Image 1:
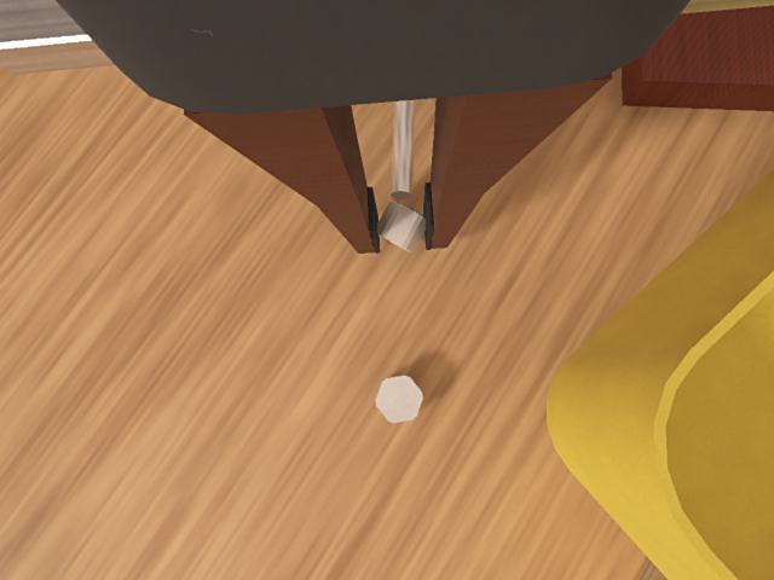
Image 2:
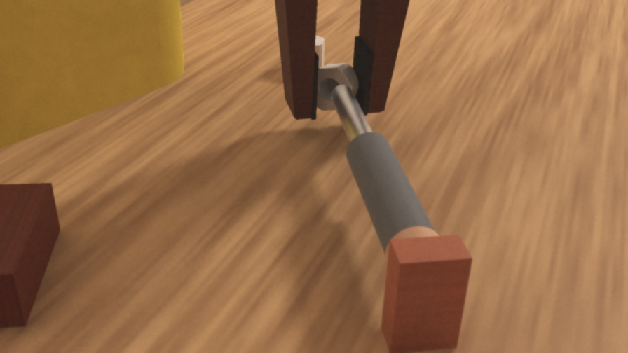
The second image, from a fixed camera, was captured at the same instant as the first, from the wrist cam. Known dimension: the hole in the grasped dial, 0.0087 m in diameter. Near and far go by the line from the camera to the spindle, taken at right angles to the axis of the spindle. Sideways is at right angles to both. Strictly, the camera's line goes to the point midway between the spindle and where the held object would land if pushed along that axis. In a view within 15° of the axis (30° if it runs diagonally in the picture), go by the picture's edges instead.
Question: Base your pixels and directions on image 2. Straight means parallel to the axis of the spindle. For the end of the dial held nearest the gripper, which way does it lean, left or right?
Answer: right
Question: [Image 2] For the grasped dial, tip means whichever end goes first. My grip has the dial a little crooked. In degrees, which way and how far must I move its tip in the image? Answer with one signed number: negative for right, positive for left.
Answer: -19°
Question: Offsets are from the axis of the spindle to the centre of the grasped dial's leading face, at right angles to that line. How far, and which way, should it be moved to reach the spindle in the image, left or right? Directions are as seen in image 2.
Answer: 3 mm right
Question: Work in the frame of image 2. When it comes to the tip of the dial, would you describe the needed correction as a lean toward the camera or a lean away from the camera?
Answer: Away
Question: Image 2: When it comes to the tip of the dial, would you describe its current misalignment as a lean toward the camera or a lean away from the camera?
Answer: Toward
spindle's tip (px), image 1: (401, 195)
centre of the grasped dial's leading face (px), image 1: (409, 211)
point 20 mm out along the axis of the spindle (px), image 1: (399, 244)
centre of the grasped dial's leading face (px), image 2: (329, 89)
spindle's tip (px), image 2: (341, 95)
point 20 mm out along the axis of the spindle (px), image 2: (332, 75)
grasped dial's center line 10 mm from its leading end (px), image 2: (336, 85)
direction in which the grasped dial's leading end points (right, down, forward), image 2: [-0.30, 0.27, -0.91]
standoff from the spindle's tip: 6 mm
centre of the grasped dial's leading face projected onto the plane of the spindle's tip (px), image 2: (332, 96)
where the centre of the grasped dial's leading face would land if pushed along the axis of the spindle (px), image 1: (410, 195)
